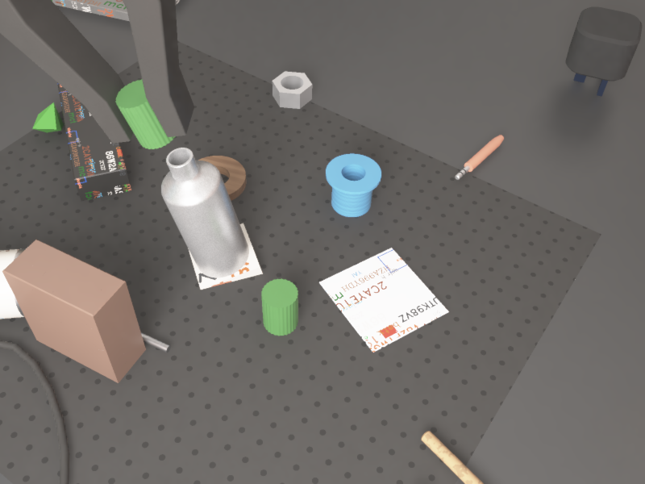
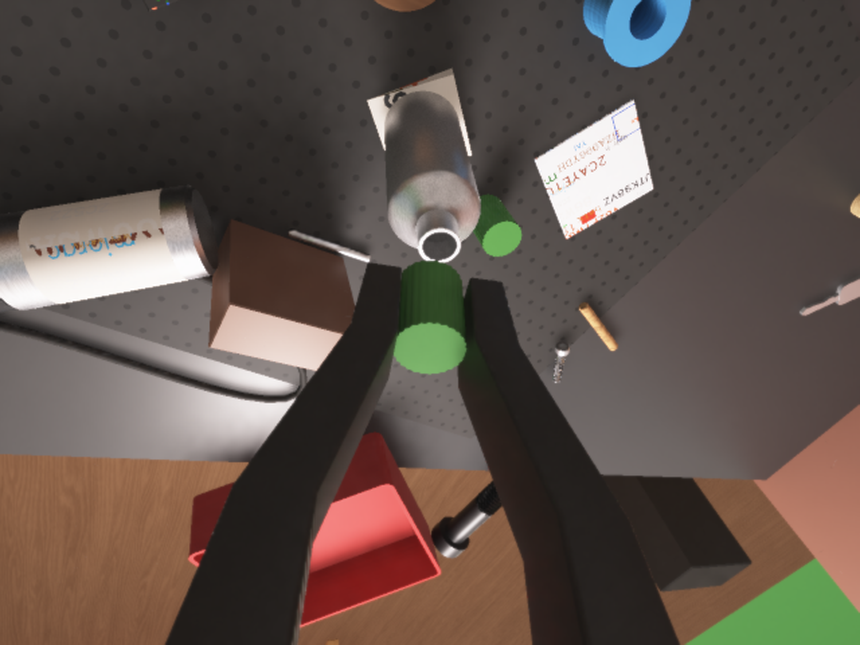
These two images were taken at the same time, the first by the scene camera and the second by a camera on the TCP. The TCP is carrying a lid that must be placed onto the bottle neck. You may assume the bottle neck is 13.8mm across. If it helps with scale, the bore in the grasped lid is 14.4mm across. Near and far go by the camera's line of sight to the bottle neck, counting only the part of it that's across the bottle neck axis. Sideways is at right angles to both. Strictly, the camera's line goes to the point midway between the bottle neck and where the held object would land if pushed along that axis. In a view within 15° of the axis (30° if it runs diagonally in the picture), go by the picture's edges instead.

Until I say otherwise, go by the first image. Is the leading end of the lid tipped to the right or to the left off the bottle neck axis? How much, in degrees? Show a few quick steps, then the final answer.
Leading end at (158, 134)
20 mm back along its center line: (141, 103)
If it were straight, that would be at (144, 103)
The difference has a component of 3.0 px to the left
At about 2.2 px/mm, that's 3.0 / 2.2 = 1.4 mm
Its tail end leans asin(1.4 / 20) = 4° that way, so its leading end points to the right
Answer: 4° right
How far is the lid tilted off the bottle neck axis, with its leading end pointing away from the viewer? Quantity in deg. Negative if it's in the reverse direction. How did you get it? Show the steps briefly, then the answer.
If it were straight, the lid would be seen about 51° from end-on
It's seen about 53° from end-on
Its tail end leans 53 - 51 = 2° away from the viewer, so its leading end points toward the viewer
Answer: -2
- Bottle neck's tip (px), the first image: (179, 157)
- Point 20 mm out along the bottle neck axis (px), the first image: (166, 128)
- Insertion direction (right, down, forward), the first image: [0.15, 0.60, 0.78]
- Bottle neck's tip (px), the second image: (439, 246)
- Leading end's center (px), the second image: (429, 286)
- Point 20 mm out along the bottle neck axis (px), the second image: (445, 287)
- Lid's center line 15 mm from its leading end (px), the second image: (429, 321)
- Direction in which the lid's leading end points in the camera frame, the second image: [0.00, -0.69, 0.72]
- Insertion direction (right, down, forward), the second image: [-0.08, -0.70, 0.71]
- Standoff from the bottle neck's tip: 17.7 mm
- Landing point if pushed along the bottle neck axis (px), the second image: (425, 250)
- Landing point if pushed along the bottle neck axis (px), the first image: (170, 160)
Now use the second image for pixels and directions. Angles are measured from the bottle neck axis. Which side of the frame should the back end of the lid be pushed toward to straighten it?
Right
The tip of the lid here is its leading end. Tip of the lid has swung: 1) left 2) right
2
